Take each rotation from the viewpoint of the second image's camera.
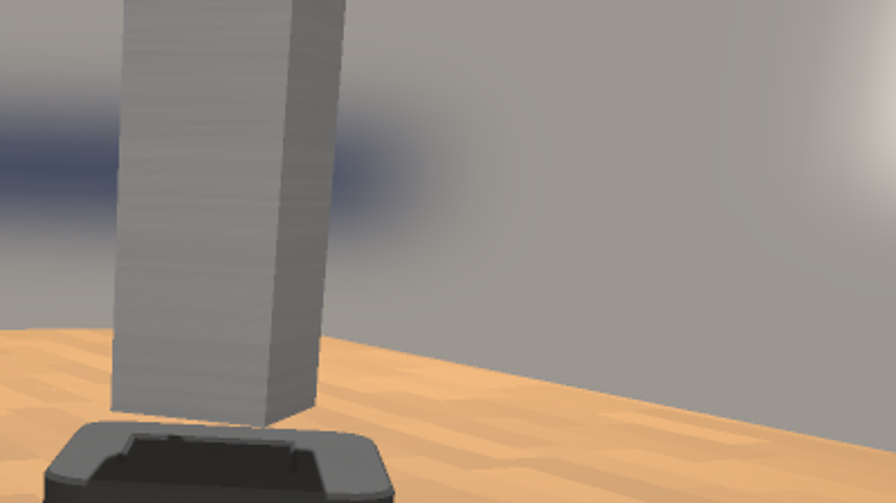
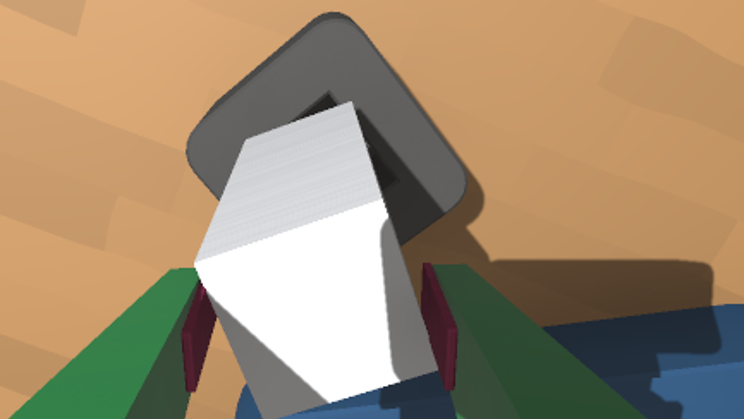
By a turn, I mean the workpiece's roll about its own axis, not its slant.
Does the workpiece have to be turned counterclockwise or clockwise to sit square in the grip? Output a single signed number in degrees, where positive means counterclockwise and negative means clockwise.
-19
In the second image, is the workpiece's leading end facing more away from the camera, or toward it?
Away
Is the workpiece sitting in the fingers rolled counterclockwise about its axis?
Yes
